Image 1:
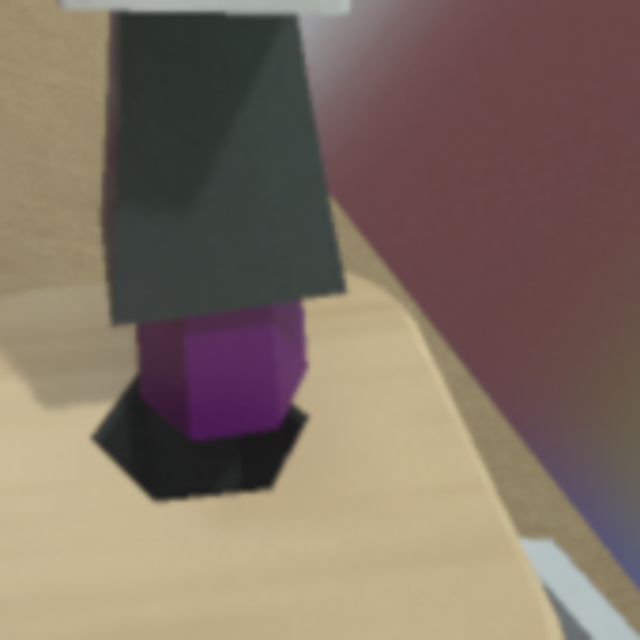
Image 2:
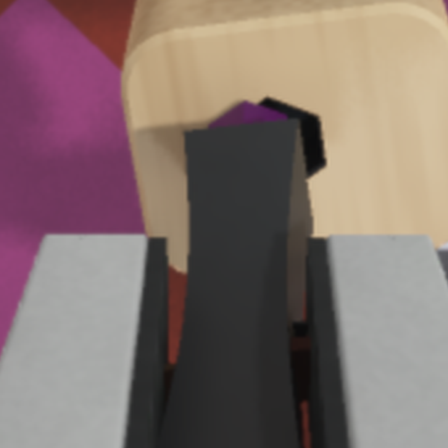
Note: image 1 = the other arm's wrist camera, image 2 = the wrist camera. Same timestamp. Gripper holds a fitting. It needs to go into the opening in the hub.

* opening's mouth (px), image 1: (200, 427)
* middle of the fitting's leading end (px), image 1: (225, 389)
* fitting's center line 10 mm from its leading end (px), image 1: (210, 164)
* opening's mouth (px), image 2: (274, 146)
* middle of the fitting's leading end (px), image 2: (251, 137)
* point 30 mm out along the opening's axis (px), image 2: (281, 395)
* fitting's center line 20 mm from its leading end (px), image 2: (245, 295)
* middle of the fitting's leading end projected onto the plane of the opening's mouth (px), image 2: (251, 135)
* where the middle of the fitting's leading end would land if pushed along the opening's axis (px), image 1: (225, 396)

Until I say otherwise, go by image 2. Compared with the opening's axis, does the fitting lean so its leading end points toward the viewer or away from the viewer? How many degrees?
3° toward

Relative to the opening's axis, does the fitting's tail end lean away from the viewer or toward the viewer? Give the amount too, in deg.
3° away

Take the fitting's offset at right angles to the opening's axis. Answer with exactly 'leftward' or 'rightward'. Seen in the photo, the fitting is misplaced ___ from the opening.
leftward

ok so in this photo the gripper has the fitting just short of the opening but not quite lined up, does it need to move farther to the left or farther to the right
farther to the right

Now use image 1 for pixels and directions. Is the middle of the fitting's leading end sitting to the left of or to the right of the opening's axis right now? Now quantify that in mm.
1 mm right

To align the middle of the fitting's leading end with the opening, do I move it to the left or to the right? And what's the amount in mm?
1 mm left
